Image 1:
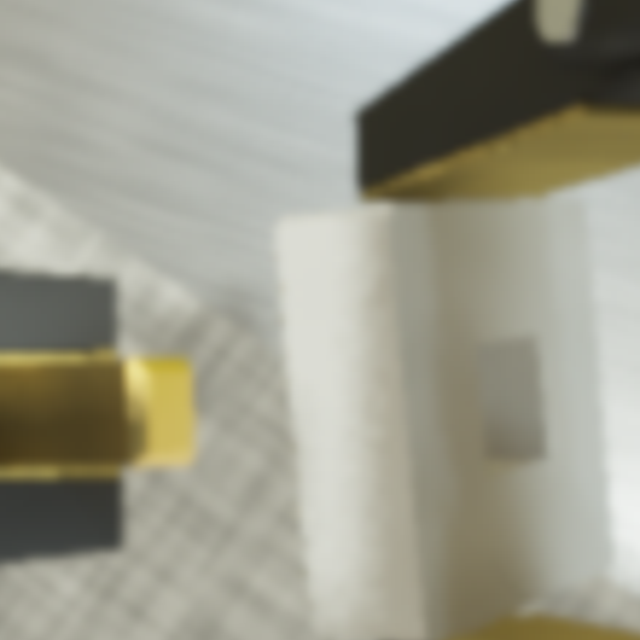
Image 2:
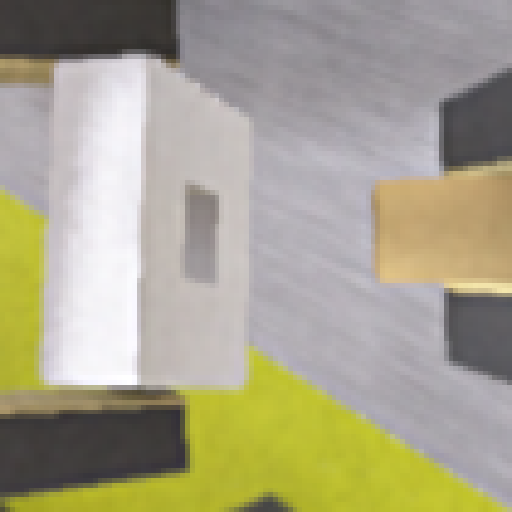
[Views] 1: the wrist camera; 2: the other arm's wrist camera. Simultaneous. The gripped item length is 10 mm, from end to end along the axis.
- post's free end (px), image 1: (171, 411)
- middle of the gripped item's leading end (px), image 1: (403, 406)
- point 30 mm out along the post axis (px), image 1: (497, 400)
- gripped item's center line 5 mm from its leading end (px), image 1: (457, 404)
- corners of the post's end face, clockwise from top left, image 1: (146, 369), (192, 371), (194, 451), (149, 453)
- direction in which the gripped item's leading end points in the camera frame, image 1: [-0.74, 0.05, 0.67]
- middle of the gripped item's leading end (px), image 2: (201, 235)
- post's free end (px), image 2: (384, 232)
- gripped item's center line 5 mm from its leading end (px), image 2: (157, 235)
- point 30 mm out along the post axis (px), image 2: (114, 239)
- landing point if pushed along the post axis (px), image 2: (393, 230)
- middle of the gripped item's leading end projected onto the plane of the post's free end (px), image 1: (187, 413)
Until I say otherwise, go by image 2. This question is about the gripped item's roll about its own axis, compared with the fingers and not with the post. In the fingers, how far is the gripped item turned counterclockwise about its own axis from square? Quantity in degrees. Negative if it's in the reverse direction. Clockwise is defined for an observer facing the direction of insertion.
6
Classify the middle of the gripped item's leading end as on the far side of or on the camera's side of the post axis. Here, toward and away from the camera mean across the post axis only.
far side
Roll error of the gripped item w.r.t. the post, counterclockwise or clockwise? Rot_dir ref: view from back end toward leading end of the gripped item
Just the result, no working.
counterclockwise
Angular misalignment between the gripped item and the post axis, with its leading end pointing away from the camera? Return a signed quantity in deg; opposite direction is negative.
6
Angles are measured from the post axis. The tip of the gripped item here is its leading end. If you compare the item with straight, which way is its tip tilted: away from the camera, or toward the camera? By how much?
Away from the camera, 6 degrees
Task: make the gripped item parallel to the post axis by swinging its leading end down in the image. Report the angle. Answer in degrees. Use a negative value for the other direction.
0
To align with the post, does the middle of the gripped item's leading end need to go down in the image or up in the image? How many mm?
0.2 mm down
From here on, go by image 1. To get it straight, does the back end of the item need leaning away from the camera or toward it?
Away from the camera
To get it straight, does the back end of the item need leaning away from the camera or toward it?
Away from the camera
